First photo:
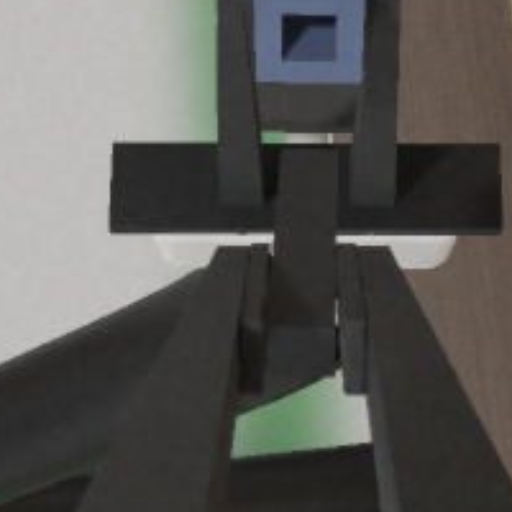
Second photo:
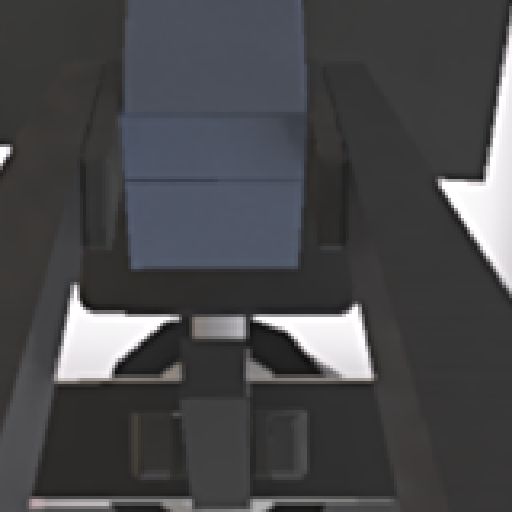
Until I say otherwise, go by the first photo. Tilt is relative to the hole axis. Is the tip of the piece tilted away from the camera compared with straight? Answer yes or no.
yes

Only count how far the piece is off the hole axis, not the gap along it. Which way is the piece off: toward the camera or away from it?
Away from the camera, 3.4 mm.

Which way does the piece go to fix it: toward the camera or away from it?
Toward the camera, 3.4 mm.

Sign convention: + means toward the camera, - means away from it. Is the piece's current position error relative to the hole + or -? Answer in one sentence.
The error is -.

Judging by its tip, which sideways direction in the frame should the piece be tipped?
Left

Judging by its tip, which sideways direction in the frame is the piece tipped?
Right

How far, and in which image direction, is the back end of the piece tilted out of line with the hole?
2° to the left
